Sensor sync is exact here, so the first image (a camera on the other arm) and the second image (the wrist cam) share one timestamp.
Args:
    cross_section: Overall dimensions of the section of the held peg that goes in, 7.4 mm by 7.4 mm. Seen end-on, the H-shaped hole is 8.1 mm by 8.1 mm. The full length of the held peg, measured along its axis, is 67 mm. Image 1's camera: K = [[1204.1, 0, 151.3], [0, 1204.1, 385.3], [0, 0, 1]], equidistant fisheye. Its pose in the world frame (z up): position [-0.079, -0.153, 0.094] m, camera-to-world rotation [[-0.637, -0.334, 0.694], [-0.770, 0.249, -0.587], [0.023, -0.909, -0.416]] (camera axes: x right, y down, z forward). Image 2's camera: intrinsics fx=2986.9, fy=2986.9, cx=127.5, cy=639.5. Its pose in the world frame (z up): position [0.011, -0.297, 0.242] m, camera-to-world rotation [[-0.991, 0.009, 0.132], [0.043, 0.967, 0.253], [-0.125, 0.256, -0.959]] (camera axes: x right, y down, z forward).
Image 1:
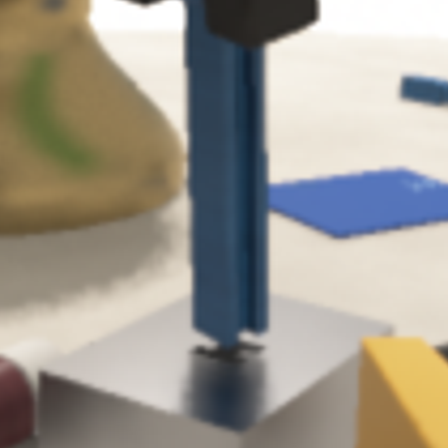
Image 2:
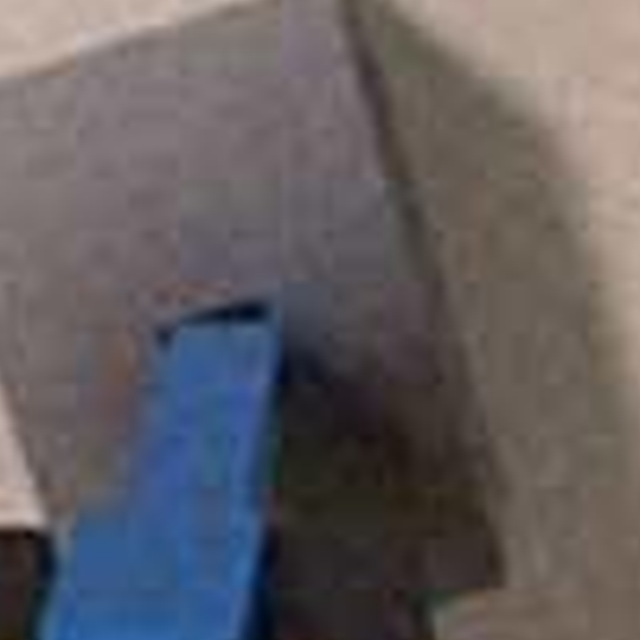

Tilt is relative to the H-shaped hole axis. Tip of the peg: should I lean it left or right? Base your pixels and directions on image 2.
Right.

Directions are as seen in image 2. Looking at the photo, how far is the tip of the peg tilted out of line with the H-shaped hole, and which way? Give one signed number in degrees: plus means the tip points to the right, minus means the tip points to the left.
-2°

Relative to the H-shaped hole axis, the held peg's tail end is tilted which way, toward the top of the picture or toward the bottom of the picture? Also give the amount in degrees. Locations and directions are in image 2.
6 degrees down

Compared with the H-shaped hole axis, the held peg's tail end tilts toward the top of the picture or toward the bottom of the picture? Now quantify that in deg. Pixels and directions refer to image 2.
6 degrees down

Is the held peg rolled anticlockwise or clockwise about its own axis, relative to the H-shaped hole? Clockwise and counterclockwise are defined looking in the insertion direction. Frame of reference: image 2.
clockwise

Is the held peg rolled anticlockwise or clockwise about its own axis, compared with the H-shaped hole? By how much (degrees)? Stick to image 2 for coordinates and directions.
19 degrees clockwise
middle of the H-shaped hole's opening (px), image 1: (228, 349)
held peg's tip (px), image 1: (230, 332)
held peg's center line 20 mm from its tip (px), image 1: (228, 196)
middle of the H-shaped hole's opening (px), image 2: (226, 365)
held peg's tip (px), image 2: (226, 371)
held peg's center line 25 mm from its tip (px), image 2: (200, 478)
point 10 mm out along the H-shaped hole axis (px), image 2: (212, 390)
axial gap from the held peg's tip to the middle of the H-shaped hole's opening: 2.6 mm
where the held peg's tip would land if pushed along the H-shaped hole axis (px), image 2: (229, 365)
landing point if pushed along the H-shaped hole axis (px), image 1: (229, 349)
